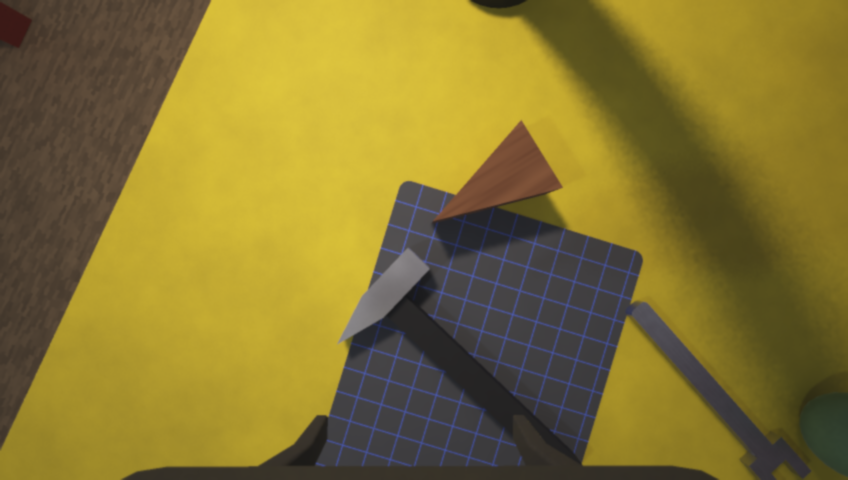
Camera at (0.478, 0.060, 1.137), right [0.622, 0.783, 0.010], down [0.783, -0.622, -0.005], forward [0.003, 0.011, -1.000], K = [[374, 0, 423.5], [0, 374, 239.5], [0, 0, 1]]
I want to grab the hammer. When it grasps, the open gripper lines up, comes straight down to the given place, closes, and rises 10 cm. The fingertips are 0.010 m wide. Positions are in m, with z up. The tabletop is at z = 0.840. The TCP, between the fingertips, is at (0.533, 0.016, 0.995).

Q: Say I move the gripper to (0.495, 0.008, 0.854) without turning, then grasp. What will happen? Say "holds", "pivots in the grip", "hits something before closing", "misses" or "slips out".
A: holds

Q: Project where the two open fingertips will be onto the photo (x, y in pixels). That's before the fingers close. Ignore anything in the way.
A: (334, 302) and (427, 302)

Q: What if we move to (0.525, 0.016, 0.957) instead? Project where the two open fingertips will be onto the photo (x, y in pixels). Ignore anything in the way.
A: (337, 374) and (482, 374)

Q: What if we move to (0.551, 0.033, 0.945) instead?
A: (399, 385) and (535, 385)

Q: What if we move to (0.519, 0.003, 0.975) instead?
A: (295, 398) and (456, 398)
